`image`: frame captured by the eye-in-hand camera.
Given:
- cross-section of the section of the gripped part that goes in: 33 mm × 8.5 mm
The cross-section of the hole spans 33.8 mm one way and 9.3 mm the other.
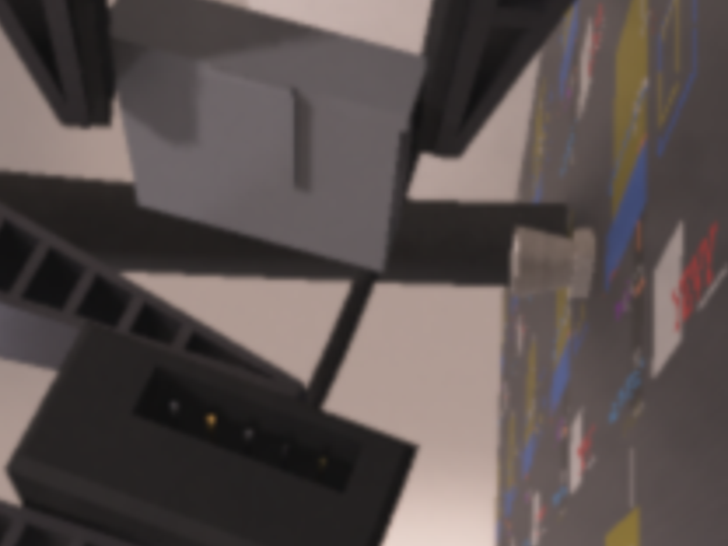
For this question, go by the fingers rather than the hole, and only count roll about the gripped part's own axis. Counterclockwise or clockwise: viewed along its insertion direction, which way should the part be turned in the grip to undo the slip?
It should be turned counterclockwise in the grip.
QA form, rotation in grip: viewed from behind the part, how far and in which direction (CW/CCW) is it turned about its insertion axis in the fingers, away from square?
16.2° CW
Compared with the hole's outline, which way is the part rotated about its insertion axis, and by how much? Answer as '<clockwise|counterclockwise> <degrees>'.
counterclockwise 3.7
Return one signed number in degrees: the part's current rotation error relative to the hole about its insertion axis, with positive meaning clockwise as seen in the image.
-3.7
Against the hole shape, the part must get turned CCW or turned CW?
CW
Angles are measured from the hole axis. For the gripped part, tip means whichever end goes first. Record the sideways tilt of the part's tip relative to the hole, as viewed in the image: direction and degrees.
Right, 3.0°
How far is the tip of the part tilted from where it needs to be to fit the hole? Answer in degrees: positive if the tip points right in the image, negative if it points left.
+3.0°
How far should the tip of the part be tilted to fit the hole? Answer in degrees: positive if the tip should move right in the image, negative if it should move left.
-3.0°
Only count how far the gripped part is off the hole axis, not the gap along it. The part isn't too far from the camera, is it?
Yes, it is.
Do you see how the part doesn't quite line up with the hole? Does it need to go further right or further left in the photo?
It needs to go further left.
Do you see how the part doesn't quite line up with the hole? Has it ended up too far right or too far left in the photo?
It's ended up too far right.
